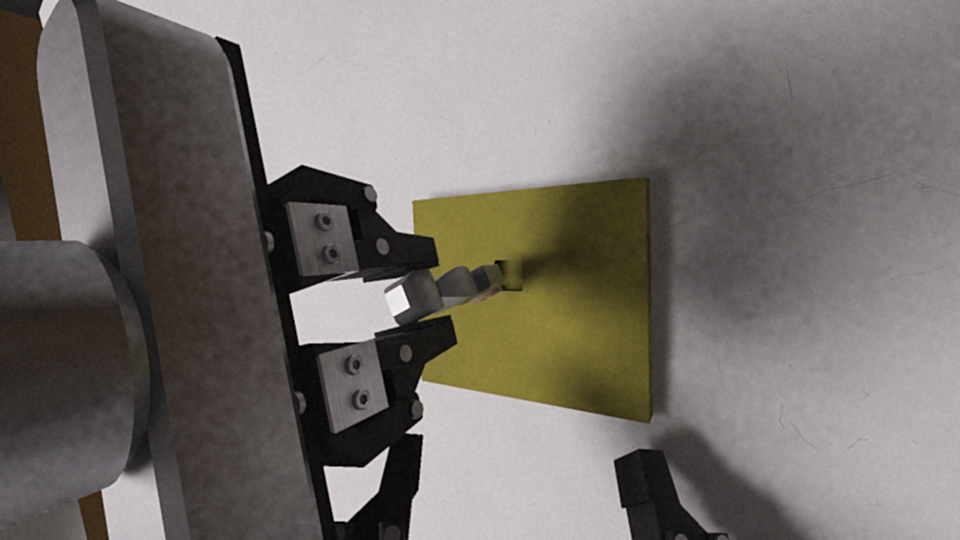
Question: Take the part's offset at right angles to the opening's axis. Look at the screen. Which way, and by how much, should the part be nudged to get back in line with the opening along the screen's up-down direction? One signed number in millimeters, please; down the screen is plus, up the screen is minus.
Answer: -1.1 mm

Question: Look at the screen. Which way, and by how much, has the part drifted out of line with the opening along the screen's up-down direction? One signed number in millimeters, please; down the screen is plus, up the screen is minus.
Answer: +1.1 mm

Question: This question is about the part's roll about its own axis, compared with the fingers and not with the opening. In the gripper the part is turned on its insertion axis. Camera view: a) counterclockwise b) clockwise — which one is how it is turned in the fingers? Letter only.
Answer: a

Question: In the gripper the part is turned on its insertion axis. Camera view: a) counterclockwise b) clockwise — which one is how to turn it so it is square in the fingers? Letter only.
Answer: b

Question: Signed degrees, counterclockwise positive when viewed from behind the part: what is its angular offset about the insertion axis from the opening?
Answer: +25

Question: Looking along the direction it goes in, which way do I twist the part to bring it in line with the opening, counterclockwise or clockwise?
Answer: Twist it 25° clockwise.

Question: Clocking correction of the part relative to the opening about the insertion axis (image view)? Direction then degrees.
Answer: CW 25 deg

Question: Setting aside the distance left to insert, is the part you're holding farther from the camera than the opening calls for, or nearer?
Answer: Farther

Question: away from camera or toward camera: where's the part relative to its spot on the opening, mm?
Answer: away from camera, 4.3 mm
